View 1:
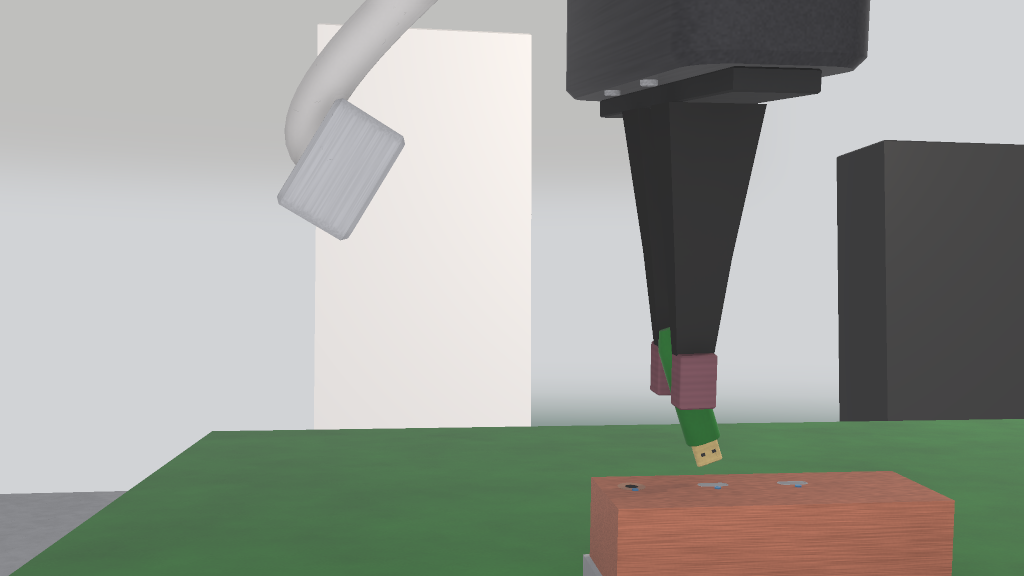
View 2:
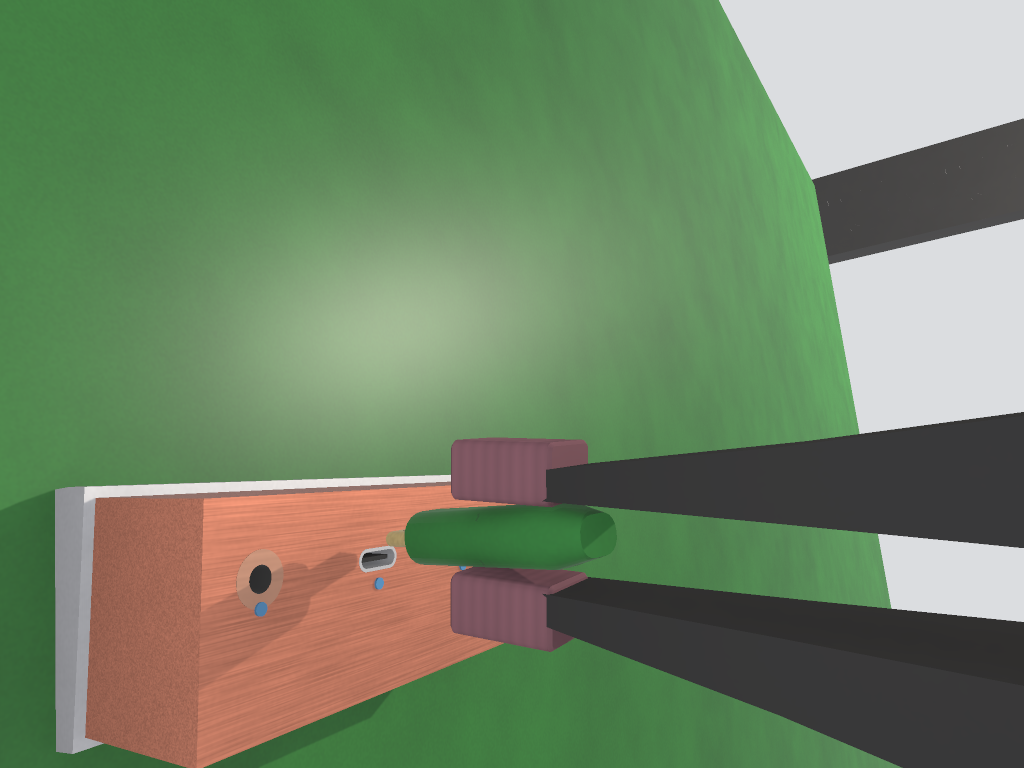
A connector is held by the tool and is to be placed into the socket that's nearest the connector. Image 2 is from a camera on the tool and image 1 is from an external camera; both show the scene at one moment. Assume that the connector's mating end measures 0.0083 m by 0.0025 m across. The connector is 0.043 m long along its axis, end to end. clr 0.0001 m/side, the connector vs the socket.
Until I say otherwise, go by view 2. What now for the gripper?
Swing the connector's back end 18 degrees farther from the camera, pivoting on its tip. Turn it 3 degrees clockwise, as seen from its back end. Move the connector 3.9 mm down in the image. Then push it straight in.

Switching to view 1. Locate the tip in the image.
x=710, y=462

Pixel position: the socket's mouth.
x=712, y=484

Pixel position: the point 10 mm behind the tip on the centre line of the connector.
x=700, y=431

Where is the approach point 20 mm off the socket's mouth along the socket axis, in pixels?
x=714, y=419

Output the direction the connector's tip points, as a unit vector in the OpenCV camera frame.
[0.29, 0.96, 0.04]

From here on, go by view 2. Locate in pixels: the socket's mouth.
x=378, y=558

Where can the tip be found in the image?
x=406, y=536

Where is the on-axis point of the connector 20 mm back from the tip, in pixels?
x=481, y=535

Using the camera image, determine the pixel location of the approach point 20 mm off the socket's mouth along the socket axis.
x=475, y=564

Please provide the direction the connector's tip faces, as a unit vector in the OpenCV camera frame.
[-0.67, 0.15, 0.73]

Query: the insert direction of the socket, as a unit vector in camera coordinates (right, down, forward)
[-0.86, 0.07, 0.50]

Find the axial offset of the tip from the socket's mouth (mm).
5.8

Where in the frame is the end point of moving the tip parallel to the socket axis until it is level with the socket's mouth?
x=379, y=535

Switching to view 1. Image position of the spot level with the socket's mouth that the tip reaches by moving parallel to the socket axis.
x=709, y=481
